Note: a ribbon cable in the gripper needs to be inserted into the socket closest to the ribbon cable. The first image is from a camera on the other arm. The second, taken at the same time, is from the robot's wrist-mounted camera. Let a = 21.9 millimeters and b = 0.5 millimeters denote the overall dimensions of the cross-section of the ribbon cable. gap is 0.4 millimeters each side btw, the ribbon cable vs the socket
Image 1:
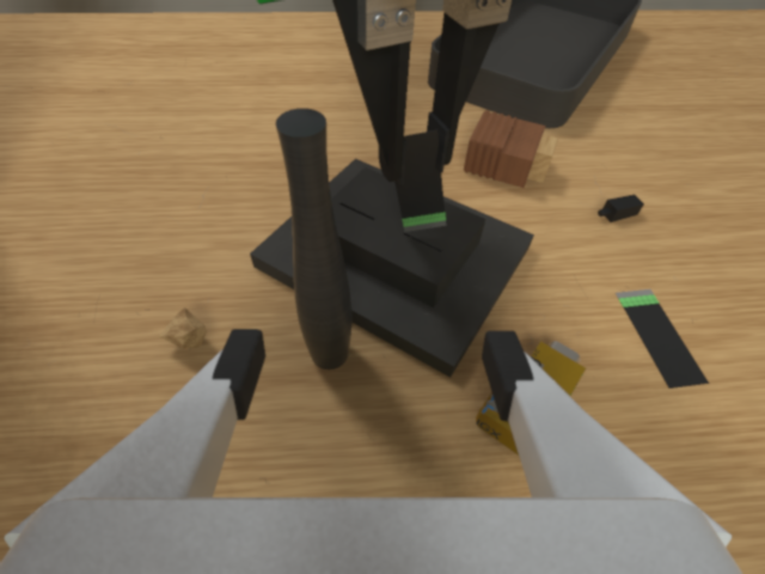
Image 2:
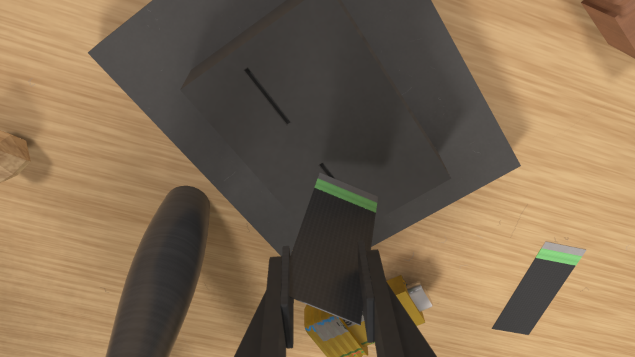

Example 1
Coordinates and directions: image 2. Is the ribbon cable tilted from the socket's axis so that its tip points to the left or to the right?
right
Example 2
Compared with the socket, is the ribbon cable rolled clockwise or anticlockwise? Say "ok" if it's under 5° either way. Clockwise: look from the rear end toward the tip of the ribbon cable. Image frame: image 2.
anticlockwise
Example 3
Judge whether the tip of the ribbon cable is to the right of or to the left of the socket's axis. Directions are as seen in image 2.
right
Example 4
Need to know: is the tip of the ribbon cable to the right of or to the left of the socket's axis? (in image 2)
right
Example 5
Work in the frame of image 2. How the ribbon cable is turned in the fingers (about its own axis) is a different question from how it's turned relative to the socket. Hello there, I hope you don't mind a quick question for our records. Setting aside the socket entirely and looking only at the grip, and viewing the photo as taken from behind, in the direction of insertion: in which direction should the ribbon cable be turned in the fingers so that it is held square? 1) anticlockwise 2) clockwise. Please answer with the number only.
1
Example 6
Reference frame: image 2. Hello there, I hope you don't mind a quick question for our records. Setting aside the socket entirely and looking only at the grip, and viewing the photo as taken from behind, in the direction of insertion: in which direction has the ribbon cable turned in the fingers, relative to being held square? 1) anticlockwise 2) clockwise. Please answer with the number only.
2
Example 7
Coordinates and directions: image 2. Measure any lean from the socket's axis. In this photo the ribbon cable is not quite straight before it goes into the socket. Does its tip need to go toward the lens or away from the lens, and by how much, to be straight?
Toward the lens, 3°
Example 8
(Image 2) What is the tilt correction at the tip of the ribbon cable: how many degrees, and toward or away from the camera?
3° toward the camera
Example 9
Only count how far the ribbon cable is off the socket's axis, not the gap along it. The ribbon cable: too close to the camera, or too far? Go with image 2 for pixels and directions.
Too close
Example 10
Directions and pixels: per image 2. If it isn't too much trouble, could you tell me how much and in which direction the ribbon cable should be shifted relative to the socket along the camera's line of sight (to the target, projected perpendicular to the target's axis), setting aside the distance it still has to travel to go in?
3 mm away from the camera
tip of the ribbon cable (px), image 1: (425,228)
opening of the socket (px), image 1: (422,241)
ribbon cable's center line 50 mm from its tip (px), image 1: (414,153)
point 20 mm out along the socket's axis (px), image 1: (426,213)
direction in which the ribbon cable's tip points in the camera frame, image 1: [0.17, 0.55, 0.81]
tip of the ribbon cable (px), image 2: (348,185)
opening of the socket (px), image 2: (338,186)
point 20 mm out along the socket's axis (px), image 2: (343,219)
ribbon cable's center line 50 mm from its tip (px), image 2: (325,281)
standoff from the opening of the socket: 5 mm
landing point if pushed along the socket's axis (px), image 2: (347,177)
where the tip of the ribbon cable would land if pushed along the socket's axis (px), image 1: (424,235)
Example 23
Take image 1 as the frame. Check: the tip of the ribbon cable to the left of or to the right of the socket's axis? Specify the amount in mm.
right, 1 mm
